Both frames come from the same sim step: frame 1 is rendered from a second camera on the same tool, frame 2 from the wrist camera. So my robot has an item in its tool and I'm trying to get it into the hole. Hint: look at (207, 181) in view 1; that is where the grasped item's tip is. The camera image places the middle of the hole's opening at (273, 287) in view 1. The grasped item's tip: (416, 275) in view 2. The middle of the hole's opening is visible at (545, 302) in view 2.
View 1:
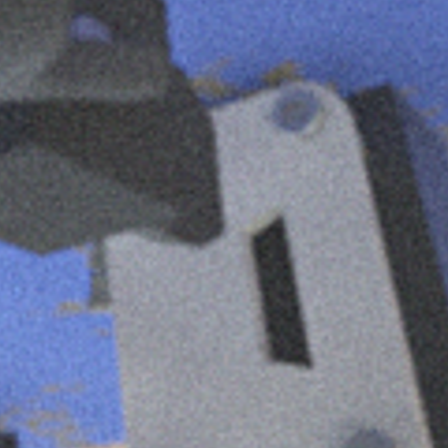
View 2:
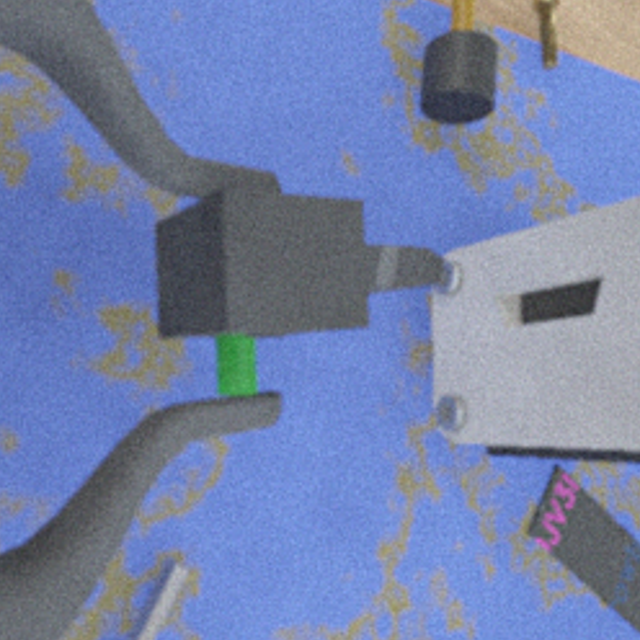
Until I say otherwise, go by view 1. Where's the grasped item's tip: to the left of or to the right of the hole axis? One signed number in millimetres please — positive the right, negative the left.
2.7
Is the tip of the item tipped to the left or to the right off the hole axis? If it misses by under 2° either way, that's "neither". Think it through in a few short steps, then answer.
Tip at (207, 181)
20 mm back along its center line: (95, 124)
If it were straight, that would be at (113, 116)
The difference has a component of 20.1 px to the left
At about 9.09 px/mm, that's 20.1 / 9.09 = 2.2 mm
Its tail end leans asin(2.2 / 20) = 6° that way, so its tip points to the right
Answer: right
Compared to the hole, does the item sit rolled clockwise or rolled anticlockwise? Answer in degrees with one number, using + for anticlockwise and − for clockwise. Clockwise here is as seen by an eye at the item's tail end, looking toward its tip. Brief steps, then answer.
Across its tip, its midline runs from (201, 130) to (212, 235)
Matched to the hole, that would run from (199, 131) to (215, 234)
So it's rolled about 3° clockwise
Answer: -3
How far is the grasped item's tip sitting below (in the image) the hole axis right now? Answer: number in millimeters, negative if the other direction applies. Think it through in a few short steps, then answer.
Tip at (207, 181), hole at (273, 287)
Gap along the axis ≈ 21.8 mm
Pushed straight in, it lands at (286, 236)
Its miss has a component of 47.2 px toward the top of the picture
Scale that way ≈ 7.65 px/mm
Offset = 47.2 / 7.65 = 6.2 mm
Answer: -6.2
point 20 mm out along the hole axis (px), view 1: (198, 243)
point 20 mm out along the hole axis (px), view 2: (452, 288)
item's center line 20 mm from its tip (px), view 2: (310, 273)
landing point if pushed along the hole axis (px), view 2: (515, 291)
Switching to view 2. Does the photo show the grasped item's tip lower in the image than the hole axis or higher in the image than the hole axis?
higher
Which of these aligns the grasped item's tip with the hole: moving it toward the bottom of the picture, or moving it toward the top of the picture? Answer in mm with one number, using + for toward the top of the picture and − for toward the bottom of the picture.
-1.1
